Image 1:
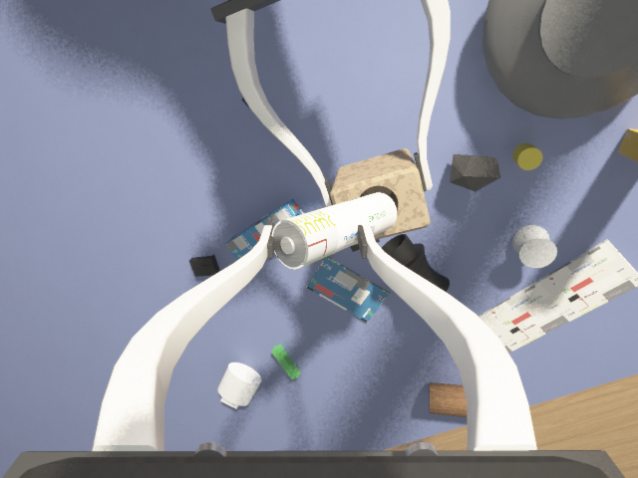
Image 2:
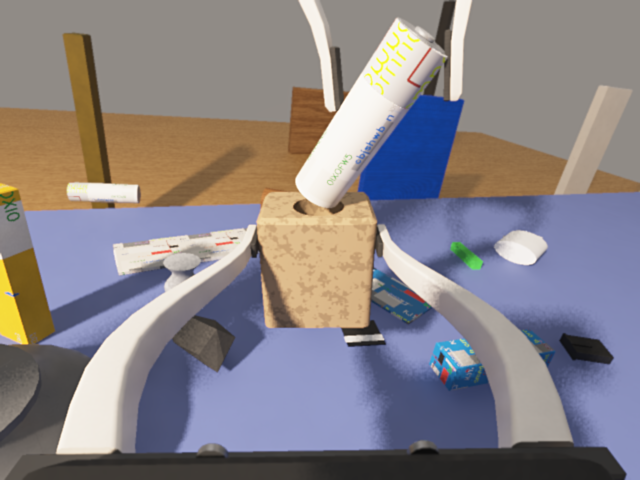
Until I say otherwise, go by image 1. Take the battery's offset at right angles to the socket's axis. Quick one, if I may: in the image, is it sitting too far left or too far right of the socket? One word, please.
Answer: right
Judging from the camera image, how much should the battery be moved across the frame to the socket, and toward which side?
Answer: 1.0 mm toward the left
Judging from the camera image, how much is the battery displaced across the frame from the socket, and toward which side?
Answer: 1.0 mm toward the right
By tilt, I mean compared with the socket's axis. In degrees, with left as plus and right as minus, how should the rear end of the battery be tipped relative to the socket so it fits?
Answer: -32°
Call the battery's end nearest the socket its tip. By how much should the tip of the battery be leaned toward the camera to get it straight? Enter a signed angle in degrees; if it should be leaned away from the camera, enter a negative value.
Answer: 9°
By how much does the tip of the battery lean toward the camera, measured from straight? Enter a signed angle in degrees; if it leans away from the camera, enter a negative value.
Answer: -9°
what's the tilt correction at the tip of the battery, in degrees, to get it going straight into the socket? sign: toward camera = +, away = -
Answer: +9°
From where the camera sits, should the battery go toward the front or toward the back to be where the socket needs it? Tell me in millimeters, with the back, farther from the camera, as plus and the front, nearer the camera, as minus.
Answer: -1.6 mm
